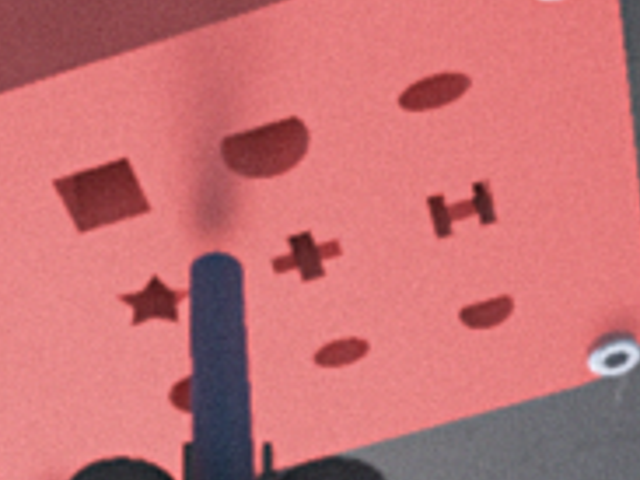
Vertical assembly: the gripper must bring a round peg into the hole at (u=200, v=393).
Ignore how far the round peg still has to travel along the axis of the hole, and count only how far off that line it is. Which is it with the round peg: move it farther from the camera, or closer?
Move it farther from the camera, 24 mm.
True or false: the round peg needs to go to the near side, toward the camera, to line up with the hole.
False
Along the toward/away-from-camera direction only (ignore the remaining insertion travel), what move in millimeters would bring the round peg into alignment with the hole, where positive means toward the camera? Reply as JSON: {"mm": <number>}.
{"mm": -24}
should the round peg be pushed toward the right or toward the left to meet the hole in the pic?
toward the left
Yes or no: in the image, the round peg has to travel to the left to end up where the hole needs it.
Yes
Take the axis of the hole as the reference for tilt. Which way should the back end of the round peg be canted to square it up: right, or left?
It should be canted right.
